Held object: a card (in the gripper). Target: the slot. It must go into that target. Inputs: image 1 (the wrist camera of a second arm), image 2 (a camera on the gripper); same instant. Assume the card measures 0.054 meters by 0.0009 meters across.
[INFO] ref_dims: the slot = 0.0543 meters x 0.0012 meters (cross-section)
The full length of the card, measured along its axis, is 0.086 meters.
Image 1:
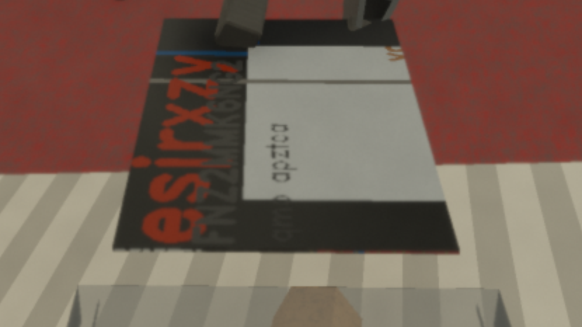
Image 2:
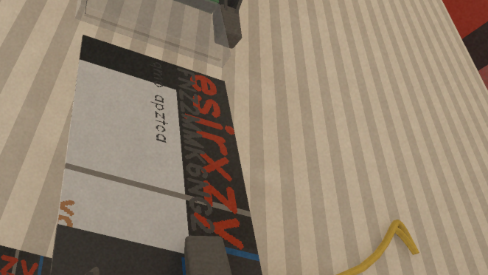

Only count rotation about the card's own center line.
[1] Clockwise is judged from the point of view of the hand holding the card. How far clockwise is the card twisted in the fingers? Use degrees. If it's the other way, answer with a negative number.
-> +22
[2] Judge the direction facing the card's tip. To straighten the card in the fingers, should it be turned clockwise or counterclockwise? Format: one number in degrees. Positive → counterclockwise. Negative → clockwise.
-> -22
